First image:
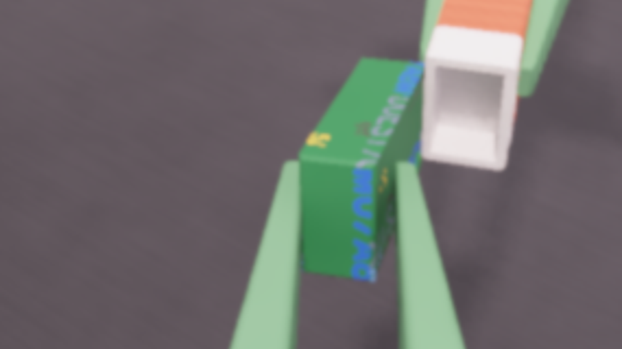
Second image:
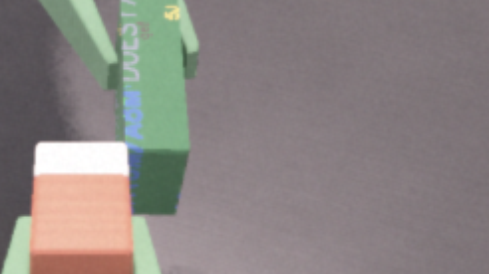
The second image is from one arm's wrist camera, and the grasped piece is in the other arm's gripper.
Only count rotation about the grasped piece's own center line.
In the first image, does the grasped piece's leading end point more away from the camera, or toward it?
away
